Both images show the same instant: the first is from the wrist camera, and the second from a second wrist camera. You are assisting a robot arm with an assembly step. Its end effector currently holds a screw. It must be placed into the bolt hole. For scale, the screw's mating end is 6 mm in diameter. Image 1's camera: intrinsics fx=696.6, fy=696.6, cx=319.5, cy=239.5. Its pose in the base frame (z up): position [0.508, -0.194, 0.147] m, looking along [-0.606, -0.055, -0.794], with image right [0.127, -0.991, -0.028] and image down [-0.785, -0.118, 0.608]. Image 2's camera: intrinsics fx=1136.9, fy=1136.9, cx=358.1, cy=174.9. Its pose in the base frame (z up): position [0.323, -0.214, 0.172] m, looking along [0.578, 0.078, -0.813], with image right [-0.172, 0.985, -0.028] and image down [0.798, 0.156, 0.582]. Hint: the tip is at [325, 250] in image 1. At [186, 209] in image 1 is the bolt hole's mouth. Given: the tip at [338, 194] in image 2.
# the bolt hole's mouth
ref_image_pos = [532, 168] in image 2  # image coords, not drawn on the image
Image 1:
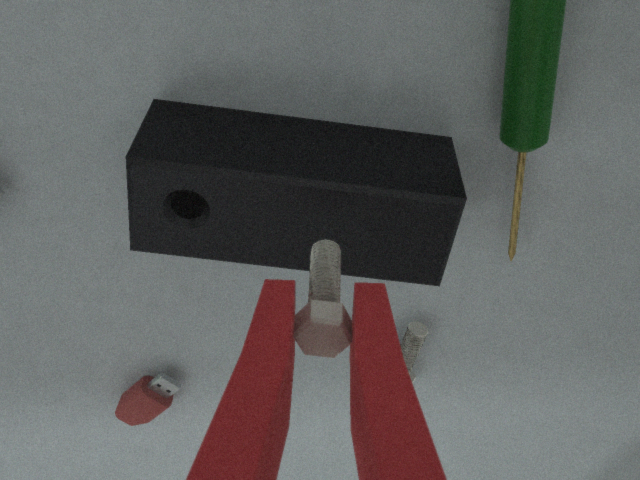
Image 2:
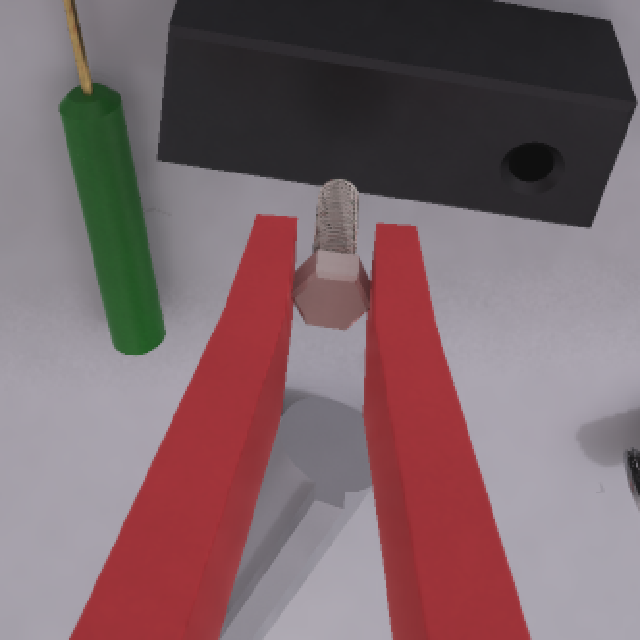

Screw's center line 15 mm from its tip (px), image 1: [324, 302]
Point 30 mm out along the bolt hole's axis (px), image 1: [155, 306]
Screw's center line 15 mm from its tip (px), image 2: [334, 258]
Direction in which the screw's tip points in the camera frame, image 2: [0.03, -0.56, 0.82]
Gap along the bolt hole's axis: 0.0114 m
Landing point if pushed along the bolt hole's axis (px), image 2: [341, 151]
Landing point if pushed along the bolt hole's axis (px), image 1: [327, 217]
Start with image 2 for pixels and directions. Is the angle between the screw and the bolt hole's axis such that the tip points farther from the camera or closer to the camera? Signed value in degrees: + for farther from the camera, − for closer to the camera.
1
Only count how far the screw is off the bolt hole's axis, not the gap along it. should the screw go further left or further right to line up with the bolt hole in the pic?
further right
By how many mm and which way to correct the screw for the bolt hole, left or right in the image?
29.3 mm right
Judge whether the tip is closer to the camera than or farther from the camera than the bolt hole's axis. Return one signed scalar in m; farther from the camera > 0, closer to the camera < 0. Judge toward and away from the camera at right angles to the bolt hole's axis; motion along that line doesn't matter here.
-0.0051
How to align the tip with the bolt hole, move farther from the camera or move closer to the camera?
Farther
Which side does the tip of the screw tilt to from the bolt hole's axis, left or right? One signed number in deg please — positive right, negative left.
0
